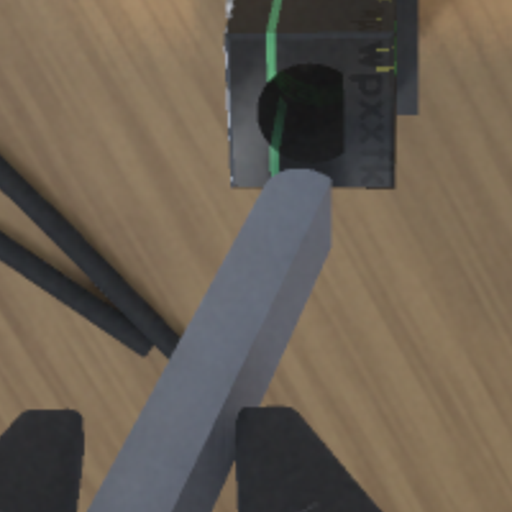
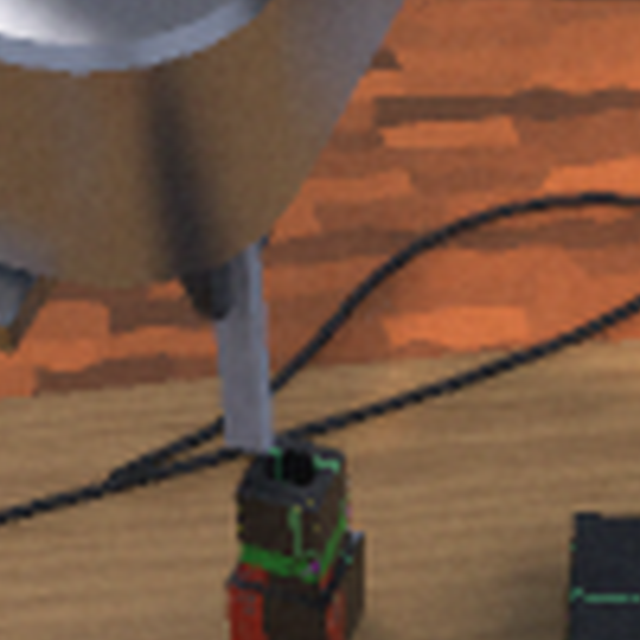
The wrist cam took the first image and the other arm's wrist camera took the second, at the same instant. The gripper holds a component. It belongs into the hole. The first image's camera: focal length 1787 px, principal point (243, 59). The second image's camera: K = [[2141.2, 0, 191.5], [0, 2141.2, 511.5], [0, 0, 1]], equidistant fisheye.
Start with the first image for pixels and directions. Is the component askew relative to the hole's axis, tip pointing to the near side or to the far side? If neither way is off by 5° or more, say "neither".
near side
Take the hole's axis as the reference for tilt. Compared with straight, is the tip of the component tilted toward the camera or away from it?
The tip is tilted 7.4° toward the camera.
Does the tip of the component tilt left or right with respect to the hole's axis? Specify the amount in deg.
right, 10.4°
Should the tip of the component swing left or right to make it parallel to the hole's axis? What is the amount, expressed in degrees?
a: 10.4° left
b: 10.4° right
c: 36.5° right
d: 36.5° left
a
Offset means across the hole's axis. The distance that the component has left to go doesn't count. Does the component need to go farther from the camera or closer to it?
Closer to the camera, by 6.9 mm.
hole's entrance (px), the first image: (310, 113)
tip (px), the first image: (305, 210)
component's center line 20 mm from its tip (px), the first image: (235, 351)
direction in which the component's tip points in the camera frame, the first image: [0.28, -0.43, 0.86]
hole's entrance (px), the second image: (290, 470)
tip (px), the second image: (249, 441)
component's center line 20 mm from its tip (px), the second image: (240, 333)
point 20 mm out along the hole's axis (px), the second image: (286, 380)
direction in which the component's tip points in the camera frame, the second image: [0.08, 0.80, 0.59]
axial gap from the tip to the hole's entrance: 3.6 mm
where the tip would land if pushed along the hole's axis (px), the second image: (250, 457)
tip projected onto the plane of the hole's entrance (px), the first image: (307, 191)
